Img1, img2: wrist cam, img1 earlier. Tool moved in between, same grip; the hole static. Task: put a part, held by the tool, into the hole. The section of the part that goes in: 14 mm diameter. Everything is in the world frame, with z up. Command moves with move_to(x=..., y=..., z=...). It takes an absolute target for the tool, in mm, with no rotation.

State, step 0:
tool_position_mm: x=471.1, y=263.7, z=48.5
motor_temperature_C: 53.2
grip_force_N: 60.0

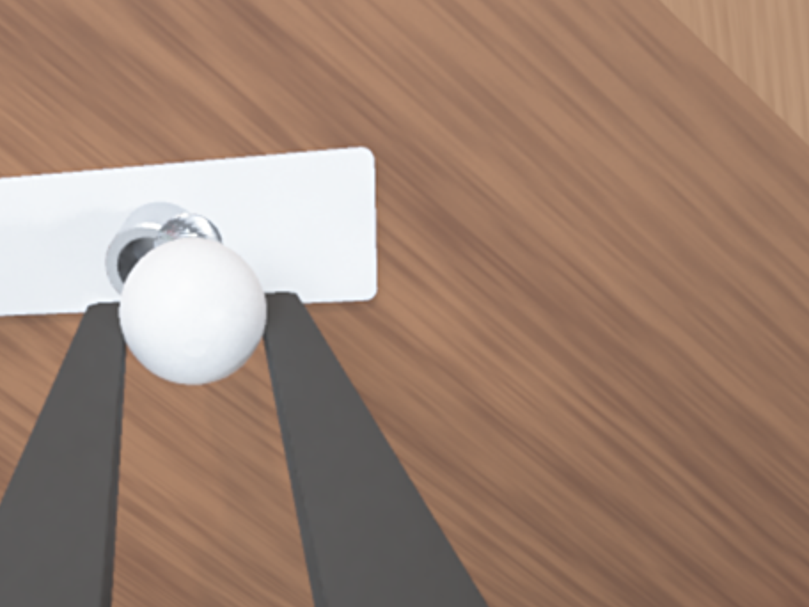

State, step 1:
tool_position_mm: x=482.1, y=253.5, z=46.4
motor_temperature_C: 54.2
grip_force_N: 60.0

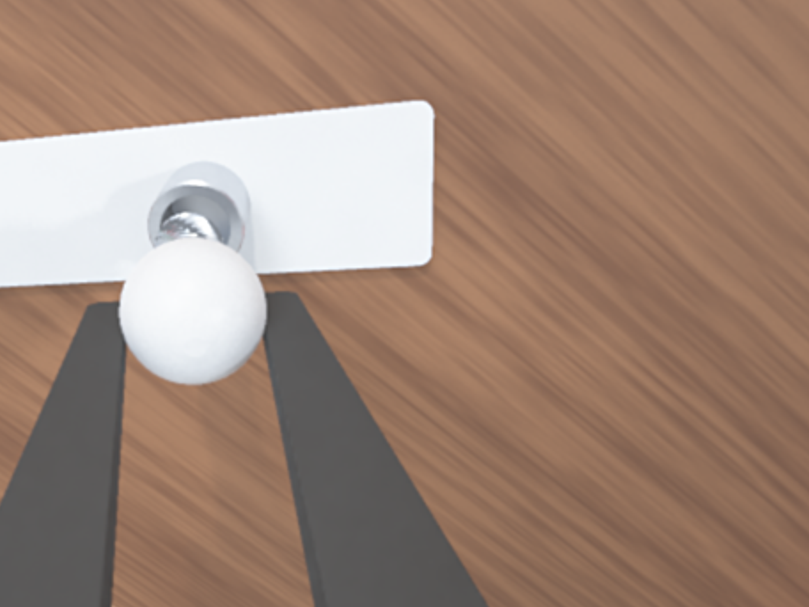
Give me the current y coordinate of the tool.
253.5
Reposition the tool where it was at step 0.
move_to(x=471.1, y=263.7, z=48.5)
